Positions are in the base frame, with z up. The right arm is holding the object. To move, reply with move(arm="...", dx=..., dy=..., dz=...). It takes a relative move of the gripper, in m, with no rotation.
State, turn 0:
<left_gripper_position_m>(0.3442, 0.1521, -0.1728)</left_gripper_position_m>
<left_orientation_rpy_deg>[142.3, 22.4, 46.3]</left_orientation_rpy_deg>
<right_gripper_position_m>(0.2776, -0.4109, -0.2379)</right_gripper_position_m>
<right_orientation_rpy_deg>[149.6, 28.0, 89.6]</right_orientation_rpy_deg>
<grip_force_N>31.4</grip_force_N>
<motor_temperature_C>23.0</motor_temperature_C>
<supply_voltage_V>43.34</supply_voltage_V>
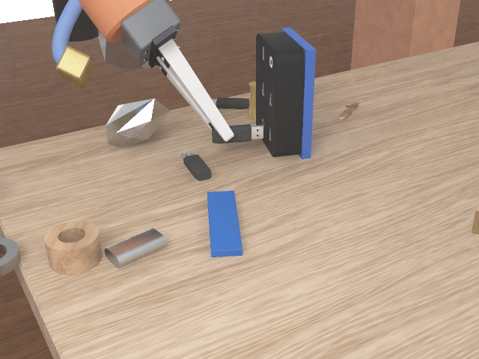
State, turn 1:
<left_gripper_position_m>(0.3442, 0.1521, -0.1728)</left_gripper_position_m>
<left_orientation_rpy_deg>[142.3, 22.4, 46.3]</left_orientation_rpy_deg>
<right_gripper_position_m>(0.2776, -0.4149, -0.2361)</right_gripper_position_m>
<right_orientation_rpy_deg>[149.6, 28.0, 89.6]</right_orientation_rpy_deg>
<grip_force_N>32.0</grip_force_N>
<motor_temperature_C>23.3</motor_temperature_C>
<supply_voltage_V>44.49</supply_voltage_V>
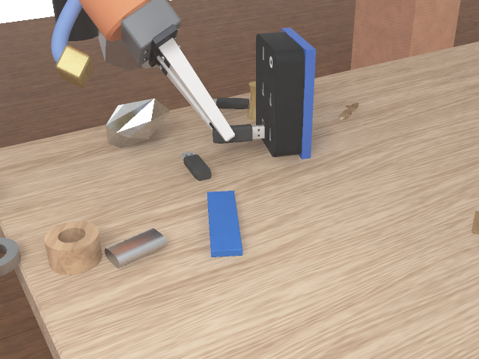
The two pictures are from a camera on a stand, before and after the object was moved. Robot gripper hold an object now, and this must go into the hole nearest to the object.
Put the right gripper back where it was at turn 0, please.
move(arm="right", dx=0.0000, dy=0.0040, dz=-0.0018)
